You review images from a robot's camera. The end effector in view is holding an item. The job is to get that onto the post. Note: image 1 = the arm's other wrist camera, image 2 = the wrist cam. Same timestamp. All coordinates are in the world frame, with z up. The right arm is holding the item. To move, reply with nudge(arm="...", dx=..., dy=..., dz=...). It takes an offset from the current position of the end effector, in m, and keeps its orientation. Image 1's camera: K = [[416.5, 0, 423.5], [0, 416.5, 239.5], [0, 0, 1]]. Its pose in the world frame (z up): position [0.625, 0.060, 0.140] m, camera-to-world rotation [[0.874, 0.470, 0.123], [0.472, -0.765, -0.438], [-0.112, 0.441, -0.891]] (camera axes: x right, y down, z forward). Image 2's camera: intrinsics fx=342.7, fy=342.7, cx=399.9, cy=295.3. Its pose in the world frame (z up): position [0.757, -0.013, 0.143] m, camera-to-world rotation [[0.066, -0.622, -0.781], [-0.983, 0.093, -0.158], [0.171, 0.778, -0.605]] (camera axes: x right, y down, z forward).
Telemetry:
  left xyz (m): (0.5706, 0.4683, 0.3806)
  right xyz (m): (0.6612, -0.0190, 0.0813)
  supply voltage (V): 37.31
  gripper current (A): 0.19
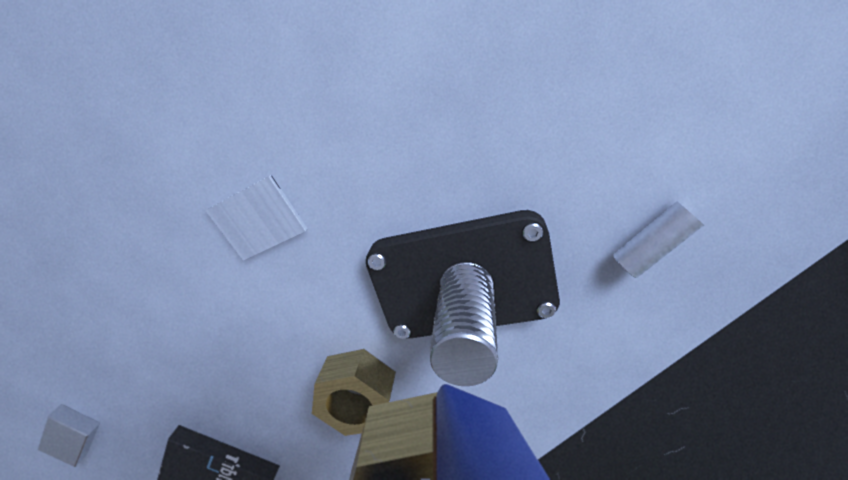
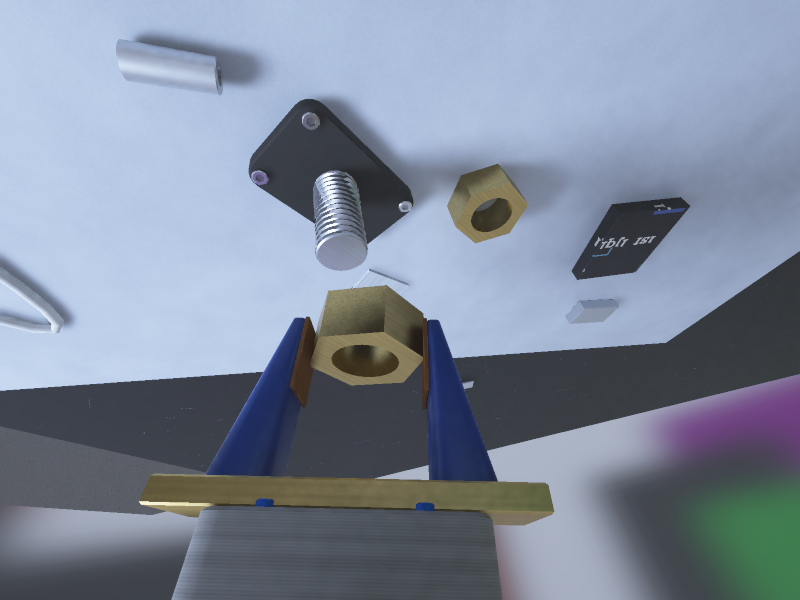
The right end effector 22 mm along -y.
nudge(arm="right", dx=0.0000, dy=-0.0220, dz=0.0000)
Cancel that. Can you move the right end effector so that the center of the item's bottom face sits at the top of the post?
nudge(arm="right", dx=0.0046, dy=0.0071, dz=-0.0266)
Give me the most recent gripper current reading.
0.19 A
